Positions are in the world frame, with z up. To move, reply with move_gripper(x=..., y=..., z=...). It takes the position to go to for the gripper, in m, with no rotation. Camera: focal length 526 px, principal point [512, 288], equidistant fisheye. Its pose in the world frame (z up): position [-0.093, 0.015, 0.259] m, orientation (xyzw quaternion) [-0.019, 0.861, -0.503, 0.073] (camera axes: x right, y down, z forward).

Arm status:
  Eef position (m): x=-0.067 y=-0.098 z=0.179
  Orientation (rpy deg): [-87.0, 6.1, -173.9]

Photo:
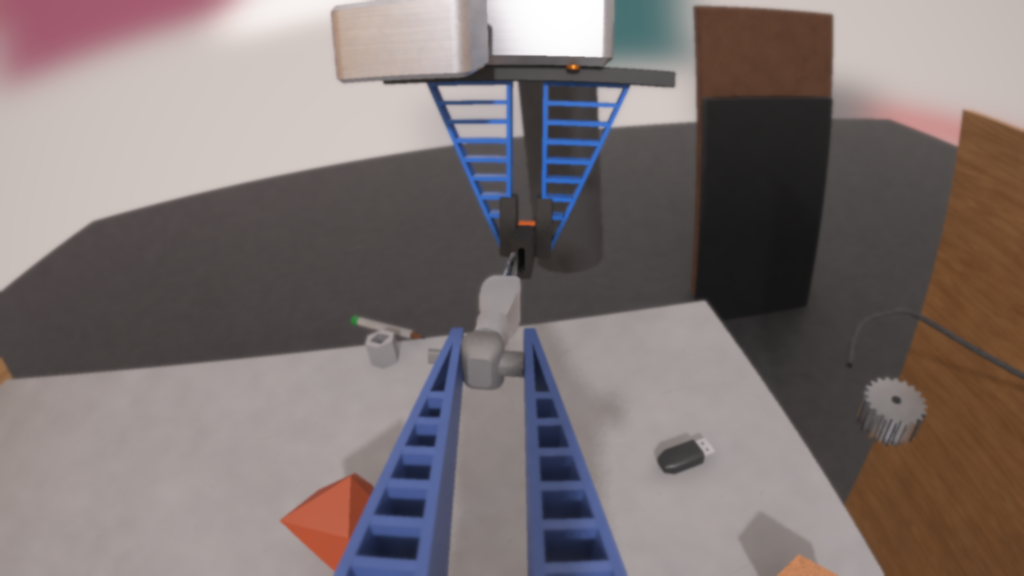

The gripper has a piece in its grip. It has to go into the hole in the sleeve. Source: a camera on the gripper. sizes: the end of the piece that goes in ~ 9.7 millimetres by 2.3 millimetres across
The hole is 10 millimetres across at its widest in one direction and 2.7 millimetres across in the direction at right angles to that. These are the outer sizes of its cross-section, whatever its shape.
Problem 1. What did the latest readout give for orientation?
[-87.0, 6.1, -173.9]

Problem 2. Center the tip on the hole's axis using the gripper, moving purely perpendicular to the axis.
move_gripper(x=-0.070, y=-0.098, z=0.180)
